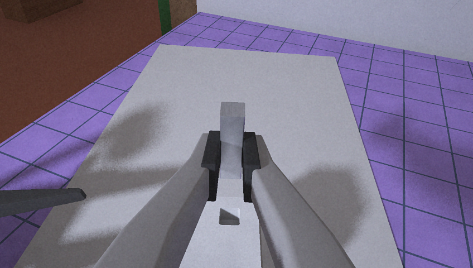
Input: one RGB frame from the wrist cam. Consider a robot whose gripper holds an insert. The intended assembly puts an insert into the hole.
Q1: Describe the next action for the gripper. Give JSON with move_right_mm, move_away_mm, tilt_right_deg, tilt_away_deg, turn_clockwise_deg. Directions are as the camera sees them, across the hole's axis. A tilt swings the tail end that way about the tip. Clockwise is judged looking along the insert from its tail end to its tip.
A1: {"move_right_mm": 0.1, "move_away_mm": -0.1, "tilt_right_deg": 0, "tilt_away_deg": 0, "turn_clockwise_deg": 0}

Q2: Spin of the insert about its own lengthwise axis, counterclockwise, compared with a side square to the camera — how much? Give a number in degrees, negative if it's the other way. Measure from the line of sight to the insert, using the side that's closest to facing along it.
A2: 0

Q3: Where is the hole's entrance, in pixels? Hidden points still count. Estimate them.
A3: (229, 216)

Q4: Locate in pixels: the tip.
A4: (230, 171)

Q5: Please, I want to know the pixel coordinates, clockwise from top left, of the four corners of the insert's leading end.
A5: (220, 163), (241, 164), (241, 179), (219, 178)

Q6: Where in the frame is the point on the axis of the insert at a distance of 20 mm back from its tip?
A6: (231, 138)

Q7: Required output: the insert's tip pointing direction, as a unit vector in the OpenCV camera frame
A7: [-0.03, 0.76, 0.64]

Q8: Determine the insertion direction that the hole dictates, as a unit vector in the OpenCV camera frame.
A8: [-0.03, 0.76, 0.64]

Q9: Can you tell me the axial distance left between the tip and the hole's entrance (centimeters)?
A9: 3.41

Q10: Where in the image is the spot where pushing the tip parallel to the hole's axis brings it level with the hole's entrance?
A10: (229, 216)
